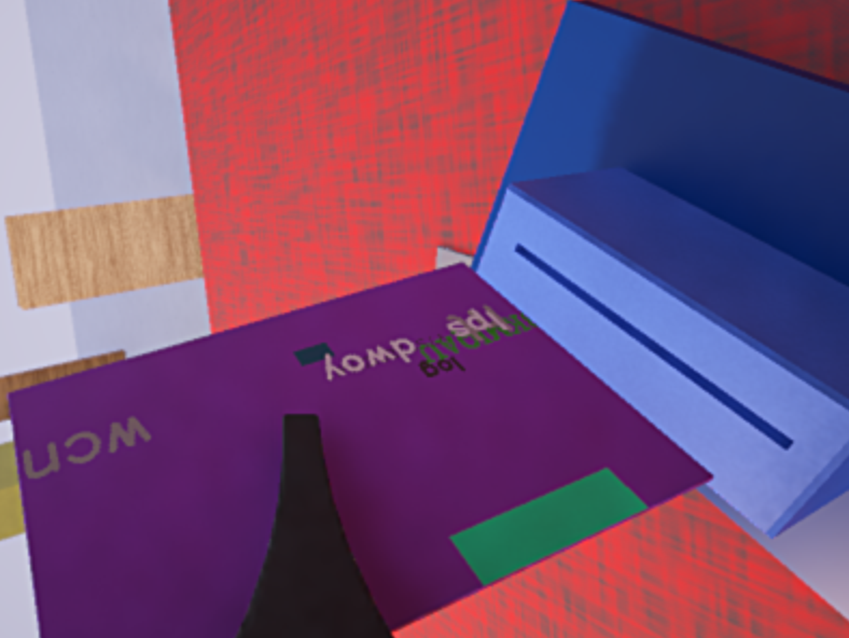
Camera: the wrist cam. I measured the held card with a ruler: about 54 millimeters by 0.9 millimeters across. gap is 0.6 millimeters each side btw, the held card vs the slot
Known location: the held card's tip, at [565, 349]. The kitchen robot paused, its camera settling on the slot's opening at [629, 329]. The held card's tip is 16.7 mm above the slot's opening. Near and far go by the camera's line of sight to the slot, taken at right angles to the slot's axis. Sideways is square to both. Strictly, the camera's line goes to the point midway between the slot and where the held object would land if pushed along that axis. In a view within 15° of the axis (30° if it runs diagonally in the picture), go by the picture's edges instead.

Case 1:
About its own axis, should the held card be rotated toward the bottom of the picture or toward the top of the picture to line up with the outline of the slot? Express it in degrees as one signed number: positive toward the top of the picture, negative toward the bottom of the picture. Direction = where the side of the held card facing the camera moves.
-2
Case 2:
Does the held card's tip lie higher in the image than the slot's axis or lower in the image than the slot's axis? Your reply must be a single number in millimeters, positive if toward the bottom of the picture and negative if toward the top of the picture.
0.0
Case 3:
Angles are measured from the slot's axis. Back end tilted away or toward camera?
away
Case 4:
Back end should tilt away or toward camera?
toward
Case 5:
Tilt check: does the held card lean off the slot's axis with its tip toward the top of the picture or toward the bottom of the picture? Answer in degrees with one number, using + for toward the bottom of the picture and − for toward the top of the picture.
-2
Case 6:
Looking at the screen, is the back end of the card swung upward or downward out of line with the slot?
downward
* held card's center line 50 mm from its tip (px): [289, 448]
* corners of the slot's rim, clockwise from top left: [518, 243], [792, 440], [784, 449], [515, 251]
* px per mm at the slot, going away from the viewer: 5.0
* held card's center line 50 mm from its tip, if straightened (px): [306, 432]
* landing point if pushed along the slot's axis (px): [629, 329]
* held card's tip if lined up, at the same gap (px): [565, 350]
